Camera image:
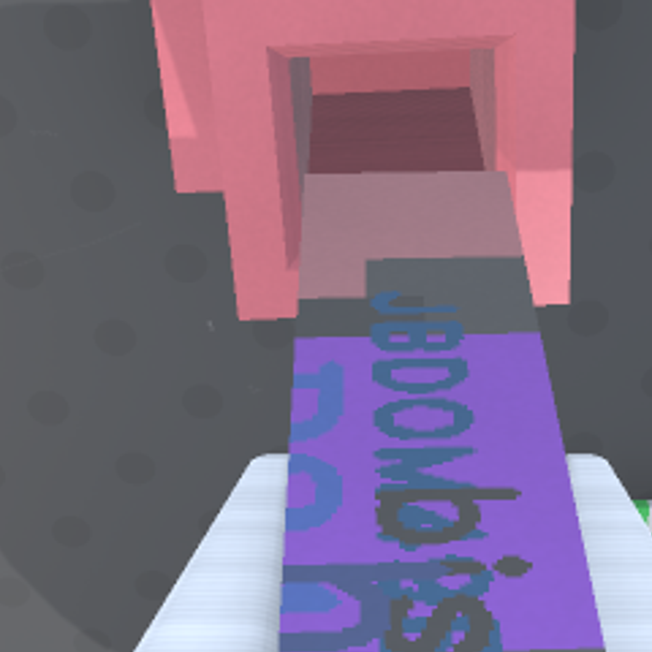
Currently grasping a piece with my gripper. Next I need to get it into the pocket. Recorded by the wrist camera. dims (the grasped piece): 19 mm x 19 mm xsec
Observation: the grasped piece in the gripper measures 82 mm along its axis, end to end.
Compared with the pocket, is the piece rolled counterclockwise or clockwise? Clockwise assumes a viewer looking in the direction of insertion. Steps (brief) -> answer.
Across its tip, its midline runs from (309,263) to (503,259)
Matched to the pocket, that would run from (309,266) to (503,256)
So it's rolled about 2° clockwise
So: Clockwise
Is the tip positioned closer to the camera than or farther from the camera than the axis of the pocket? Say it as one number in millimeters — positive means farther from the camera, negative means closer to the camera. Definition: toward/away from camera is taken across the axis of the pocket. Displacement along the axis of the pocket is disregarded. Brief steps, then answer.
Tip at (406,261), pocket at (396,157)
Gap along the axis ≈ 16.1 mm
Pushed straight in, it lands at (401,192)
Its miss has a component of 35.6 px farther from the camera
Scale that way ≈ 8.84 px/mm
Offset = 35.6 / 8.84 = 4.0 mm
So: 4.0
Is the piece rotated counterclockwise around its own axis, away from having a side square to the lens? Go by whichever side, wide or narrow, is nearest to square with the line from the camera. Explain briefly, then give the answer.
Across its tip, its midline runs from (309,263) to (503,259)
Square to the camera, that would run from (309,268) to (503,255)
So it's rolled about 3° clockwise
So: No
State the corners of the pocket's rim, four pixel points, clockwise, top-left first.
(287,64), (496,54), (498,243), (304,252)
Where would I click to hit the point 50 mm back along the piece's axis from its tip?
(428,581)
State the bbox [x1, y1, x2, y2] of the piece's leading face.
[304, 169, 506, 348]
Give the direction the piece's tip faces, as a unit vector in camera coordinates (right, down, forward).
[-0.04, -0.55, 0.83]
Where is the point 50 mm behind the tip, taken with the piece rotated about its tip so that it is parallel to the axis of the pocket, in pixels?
(428,581)
